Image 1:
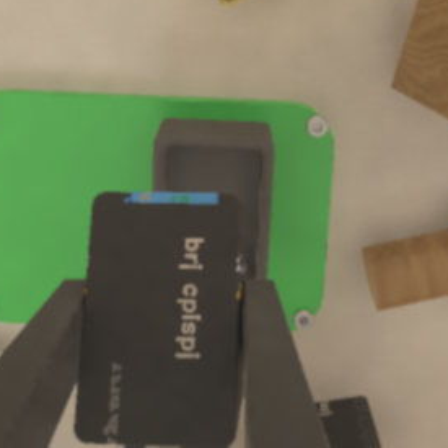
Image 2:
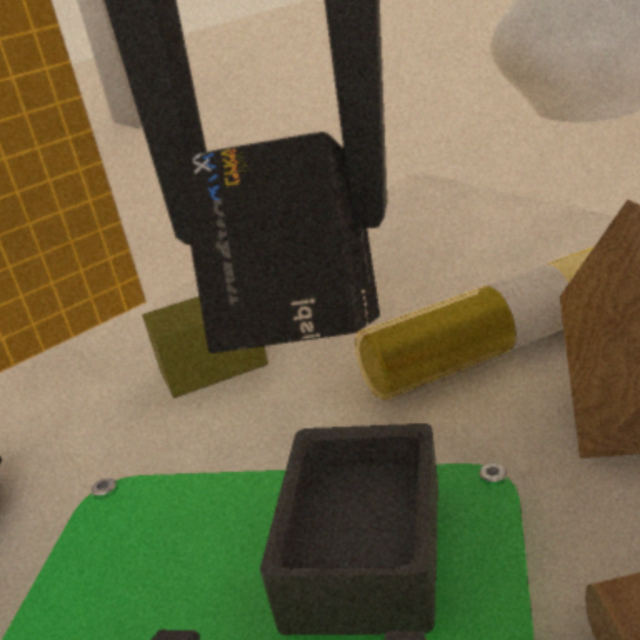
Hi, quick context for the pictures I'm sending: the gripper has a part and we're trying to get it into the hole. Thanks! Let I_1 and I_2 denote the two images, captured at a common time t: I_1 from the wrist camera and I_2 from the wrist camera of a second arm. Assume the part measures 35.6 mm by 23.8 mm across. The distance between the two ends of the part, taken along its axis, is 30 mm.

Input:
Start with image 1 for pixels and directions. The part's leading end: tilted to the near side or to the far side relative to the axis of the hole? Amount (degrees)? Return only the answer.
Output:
26.1° to the far side

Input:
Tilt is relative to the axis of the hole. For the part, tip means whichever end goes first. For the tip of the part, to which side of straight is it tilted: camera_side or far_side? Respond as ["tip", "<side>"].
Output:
["tip", "far_side"]

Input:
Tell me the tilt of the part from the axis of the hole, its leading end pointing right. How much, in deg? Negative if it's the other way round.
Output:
6.1

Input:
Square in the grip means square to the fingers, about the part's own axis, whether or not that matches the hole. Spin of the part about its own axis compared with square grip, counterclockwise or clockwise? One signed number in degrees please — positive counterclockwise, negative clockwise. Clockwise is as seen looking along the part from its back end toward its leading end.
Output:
-0.8

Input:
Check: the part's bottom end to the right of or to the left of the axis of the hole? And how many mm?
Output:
3.7 mm left

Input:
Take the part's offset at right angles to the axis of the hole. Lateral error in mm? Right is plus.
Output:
-3.7 mm

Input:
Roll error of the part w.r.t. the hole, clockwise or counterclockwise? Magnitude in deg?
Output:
2.1° counterclockwise

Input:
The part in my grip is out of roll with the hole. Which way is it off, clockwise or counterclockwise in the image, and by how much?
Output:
Counterclockwise, by 2.1°.
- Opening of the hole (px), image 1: [211, 217]
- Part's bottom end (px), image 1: [185, 297]
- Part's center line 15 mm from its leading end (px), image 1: [174, 304]
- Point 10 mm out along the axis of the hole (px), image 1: [209, 235]
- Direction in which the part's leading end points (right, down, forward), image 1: [0.05, 0.28, 0.96]
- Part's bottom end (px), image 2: [303, 333]
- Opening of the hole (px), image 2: [353, 492]
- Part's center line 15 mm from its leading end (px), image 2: [290, 246]
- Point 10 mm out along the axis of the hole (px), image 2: [346, 453]
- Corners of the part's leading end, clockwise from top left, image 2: [204, 354], [263, 333], [381, 316], [357, 333]
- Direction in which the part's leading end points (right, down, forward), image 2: [0.15, 0.98, 0.10]
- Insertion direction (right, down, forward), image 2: [0.12, 0.84, 0.54]
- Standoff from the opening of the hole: 37.1 mm
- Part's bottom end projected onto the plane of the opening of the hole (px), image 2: [335, 492]
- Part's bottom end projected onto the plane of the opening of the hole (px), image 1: [196, 216]

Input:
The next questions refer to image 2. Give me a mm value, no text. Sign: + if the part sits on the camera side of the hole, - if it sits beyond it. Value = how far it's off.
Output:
-0.9

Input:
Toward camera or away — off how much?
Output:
0.9 mm away from the camera.
